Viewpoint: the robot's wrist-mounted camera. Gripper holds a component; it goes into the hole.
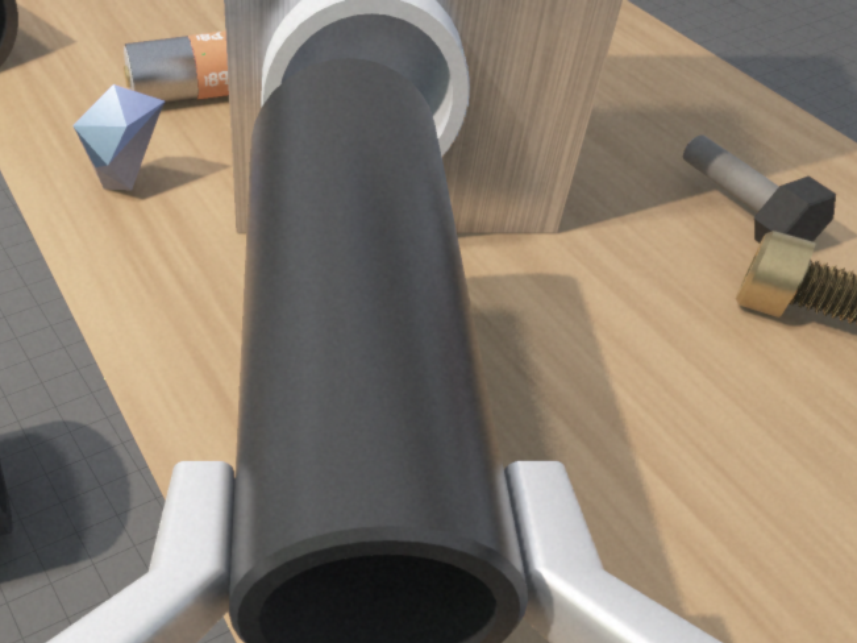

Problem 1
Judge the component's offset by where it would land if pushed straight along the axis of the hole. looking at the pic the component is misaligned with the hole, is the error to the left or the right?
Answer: to the left
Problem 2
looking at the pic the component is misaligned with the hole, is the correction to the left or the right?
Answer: to the right
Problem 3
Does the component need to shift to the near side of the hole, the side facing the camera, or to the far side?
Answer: far
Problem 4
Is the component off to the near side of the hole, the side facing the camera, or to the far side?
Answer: near
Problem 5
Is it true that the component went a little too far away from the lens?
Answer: No
